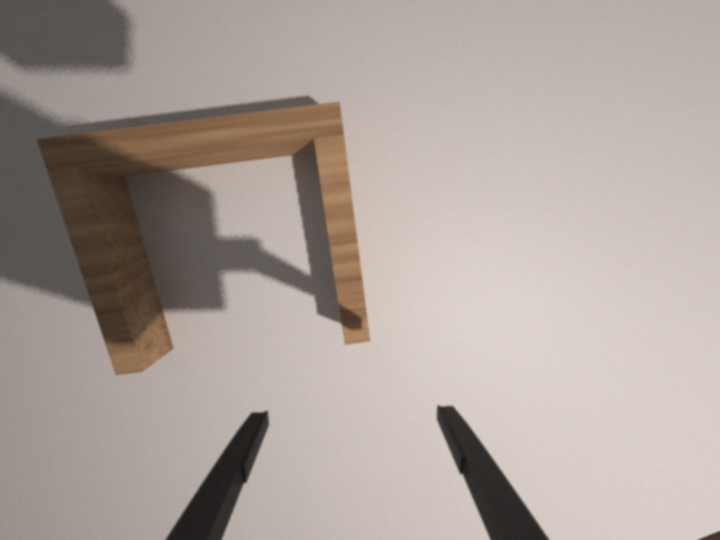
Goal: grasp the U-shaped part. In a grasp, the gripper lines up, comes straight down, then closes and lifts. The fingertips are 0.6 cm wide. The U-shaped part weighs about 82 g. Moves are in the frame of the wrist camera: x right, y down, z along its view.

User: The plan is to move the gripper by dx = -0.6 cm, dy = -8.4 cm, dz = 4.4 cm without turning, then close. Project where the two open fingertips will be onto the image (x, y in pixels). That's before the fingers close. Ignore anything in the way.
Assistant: (285, 214) and (402, 213)

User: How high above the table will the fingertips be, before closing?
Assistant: 1.6 cm

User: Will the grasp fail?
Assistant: No.

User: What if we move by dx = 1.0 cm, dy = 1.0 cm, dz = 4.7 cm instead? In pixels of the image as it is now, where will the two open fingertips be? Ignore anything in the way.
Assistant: (317, 387) and (430, 384)

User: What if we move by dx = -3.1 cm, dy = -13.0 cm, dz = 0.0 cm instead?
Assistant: (184, 68) and (353, 70)

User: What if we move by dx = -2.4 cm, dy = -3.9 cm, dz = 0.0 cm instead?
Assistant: (205, 313) and (374, 310)

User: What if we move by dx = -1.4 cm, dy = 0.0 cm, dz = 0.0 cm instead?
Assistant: (231, 417) and (399, 411)

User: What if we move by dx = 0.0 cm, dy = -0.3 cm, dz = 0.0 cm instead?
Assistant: (269, 410) and (436, 404)

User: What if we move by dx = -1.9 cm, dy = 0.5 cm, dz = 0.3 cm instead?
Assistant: (221, 426) and (384, 420)

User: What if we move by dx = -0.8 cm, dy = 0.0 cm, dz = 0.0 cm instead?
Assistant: (248, 417) and (415, 411)
